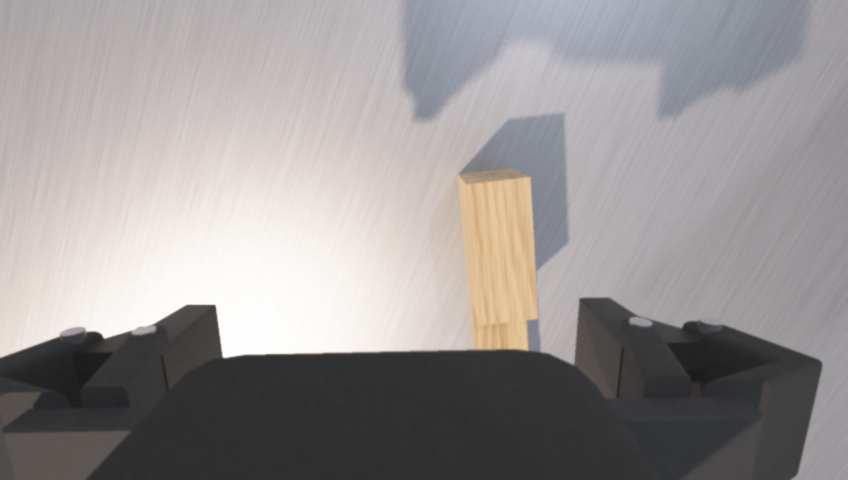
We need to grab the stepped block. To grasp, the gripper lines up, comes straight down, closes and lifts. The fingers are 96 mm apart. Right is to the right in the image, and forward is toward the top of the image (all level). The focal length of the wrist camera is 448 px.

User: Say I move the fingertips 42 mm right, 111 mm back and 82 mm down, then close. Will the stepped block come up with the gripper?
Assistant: No.

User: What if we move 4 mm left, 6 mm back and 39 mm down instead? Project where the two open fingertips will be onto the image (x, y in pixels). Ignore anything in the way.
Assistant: (257, 307) and (525, 303)

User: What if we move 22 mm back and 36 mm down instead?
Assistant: (270, 350) and (537, 346)
